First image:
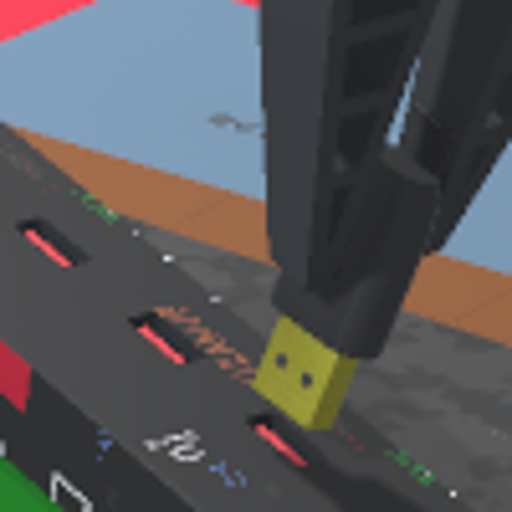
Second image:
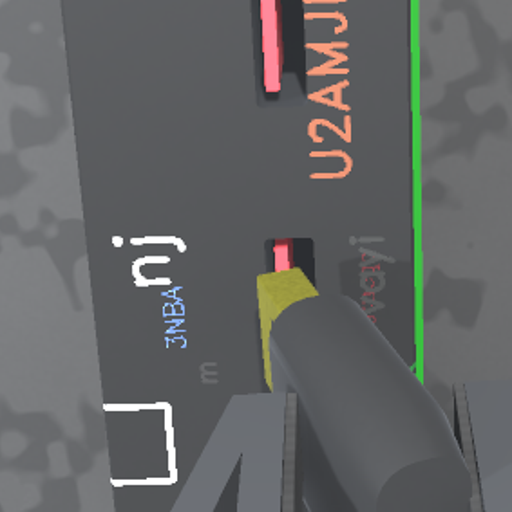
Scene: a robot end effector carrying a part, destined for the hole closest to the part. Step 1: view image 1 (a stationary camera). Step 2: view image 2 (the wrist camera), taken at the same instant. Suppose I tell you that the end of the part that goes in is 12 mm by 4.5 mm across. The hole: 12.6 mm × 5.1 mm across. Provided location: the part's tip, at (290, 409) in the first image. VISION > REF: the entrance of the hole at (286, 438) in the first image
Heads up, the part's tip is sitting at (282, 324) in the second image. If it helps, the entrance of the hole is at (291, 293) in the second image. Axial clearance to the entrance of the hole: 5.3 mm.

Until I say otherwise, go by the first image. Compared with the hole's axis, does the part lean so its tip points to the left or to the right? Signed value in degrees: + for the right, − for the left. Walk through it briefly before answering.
Tip at (290, 409)
30 mm back along its center line: (374, 207)
If it were straight, that would be at (321, 216)
The difference has a component of 50.6 px to the right
At about 7.74 px/mm, that's 50.6 / 7.74 = 6.5 mm
Its tail end leans asin(6.5 / 30) = 13° that way, so its tip points to the left
Answer: -13
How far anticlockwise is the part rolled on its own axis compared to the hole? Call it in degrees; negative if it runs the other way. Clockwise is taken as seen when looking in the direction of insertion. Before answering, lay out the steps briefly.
Across its tip, its midline runs from (261, 387) to (318, 431)
Matched to the hole, that would run from (262, 387) to (318, 431)
So it's rolled about 1° anticlockwise
Answer: 1
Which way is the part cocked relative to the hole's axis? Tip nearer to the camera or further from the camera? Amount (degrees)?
Nearer, 14°
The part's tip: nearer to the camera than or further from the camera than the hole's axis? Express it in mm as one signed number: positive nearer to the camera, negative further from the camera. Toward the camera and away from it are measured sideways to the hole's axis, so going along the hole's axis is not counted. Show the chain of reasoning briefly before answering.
The first image: tip at (290, 409), hole at (286, 438)
The second image: tip at (282, 324), hole at (291, 293)
Let g be the gap along the axis, d the offset away from the first image's camera, and s the offset to the right in the first image
s ≈ -0.1 mm
In the first image it looks 3.8 mm out along the axis: 0.84 g + 0.55 d = 3.8
In the second image it looks 3.2 mm out along the axis: 0.47 g - 0.71 d + 0.53 s = 3.2
Solving: g = 5.2 mm, d = -1.1 mm
Answer: 1.1
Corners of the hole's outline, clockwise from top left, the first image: (243, 419), (273, 409), (330, 457), (300, 467)
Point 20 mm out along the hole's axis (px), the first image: (307, 311)
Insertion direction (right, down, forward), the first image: [-0.18, 0.81, 0.56]
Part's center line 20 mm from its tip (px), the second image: (348, 426)
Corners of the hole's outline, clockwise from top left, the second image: (263, 239), (313, 237), (318, 345), (270, 347)
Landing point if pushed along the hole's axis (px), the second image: (284, 299)
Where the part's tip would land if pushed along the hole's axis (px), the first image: (284, 442)
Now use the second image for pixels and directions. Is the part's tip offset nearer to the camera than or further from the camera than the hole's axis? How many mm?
Further, 0.8 mm
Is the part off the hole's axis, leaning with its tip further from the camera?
Yes
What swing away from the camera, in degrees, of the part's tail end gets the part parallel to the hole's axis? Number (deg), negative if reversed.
4
